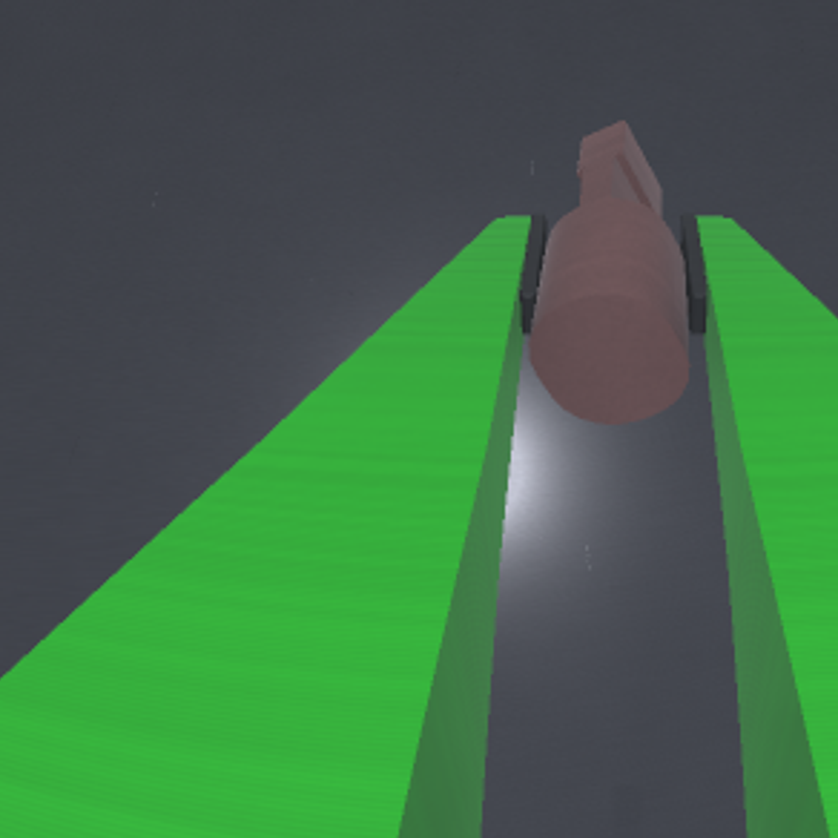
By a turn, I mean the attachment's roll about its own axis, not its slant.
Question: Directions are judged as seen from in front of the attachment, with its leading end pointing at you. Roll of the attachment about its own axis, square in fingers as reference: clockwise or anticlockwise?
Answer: Clockwise
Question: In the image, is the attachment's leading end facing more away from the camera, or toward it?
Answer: Away
